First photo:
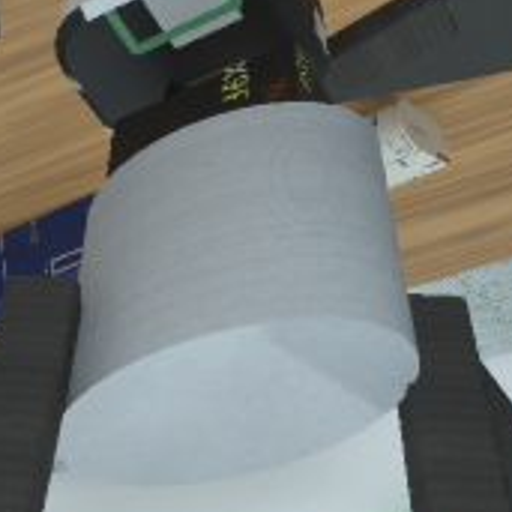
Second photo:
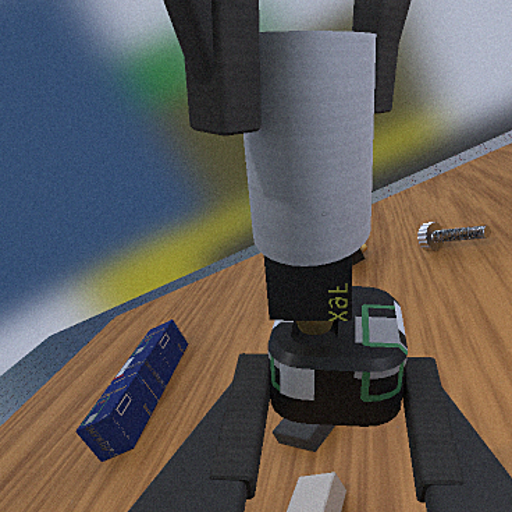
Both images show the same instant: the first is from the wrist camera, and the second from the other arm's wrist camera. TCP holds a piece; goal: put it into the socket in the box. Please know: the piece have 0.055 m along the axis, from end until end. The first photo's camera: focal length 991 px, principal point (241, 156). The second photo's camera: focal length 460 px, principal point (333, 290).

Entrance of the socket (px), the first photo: (226, 84)
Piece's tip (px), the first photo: (229, 88)
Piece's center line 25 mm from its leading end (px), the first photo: (229, 209)
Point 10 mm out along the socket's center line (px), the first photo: (225, 126)
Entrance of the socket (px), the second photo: (315, 322)
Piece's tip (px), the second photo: (316, 317)
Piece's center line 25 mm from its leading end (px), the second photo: (312, 207)
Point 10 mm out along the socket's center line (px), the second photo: (316, 282)
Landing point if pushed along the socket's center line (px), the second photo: (316, 323)
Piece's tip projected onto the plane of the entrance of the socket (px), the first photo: (229, 83)
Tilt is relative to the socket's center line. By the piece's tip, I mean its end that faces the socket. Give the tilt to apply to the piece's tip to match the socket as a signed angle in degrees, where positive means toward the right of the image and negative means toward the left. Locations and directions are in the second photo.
-2.2°
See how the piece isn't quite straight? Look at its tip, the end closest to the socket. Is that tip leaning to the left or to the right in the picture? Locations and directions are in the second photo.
Right
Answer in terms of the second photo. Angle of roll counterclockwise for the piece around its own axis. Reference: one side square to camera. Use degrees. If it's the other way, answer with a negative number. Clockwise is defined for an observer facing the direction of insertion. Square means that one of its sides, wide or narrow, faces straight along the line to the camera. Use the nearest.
-4.7
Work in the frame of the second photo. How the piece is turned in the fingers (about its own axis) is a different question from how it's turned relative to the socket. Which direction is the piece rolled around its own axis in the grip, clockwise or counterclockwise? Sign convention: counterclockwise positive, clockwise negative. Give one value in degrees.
31.4
